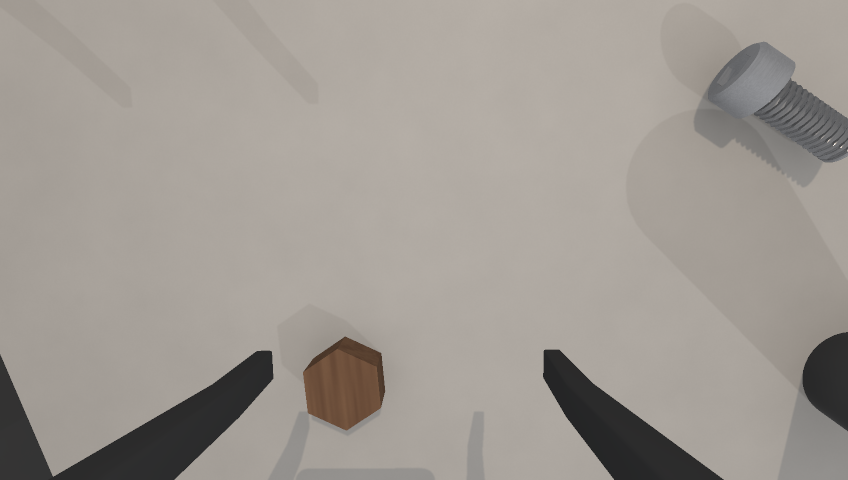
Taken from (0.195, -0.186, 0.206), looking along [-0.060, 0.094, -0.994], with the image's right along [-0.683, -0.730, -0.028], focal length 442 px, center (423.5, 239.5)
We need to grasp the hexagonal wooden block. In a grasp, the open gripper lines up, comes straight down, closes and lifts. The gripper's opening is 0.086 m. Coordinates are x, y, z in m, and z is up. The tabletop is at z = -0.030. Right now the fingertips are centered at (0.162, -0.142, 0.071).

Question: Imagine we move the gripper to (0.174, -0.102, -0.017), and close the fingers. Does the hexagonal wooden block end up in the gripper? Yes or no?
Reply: No
